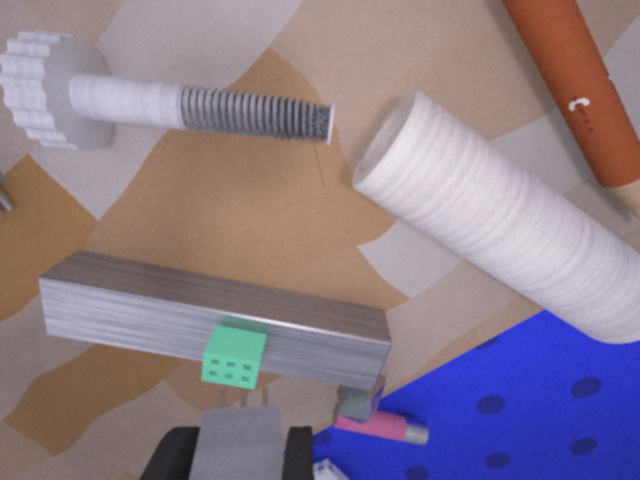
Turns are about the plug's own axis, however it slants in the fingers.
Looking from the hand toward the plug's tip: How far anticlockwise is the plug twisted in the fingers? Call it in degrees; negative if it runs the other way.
-4
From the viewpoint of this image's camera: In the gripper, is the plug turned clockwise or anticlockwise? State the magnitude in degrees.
Clockwise, 4°
